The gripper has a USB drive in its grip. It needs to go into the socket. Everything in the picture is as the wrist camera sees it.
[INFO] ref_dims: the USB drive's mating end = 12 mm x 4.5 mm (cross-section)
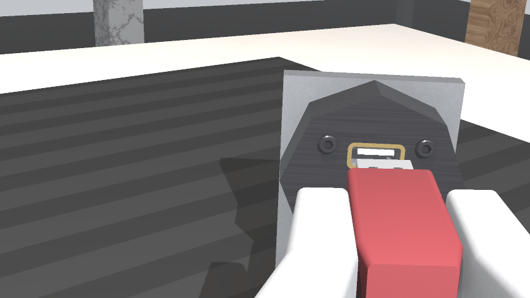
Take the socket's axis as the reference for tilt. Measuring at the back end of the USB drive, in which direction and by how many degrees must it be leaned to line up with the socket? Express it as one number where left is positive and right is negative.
-2°

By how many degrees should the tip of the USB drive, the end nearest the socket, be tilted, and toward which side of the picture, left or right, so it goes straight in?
2° to the left

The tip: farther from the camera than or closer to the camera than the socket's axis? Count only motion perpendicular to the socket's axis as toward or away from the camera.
Closer

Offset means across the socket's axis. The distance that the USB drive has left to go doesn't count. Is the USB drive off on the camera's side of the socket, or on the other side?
the camera's side

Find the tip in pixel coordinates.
(382, 168)

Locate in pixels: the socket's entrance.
(375, 156)

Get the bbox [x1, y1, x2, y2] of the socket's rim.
[350, 146, 401, 167]

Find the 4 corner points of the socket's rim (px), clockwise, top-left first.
(352, 146), (401, 148), (399, 167), (350, 165)

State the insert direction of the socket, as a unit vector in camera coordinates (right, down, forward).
[0.00, -0.37, 0.93]

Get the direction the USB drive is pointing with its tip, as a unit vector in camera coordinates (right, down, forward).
[0.03, -0.37, 0.93]

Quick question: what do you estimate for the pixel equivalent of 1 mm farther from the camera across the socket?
3.5

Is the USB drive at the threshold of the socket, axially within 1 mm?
No

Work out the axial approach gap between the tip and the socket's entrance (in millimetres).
25.5

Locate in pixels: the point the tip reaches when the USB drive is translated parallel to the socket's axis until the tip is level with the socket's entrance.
(370, 130)

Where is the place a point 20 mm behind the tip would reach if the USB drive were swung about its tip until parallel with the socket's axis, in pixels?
(395, 208)
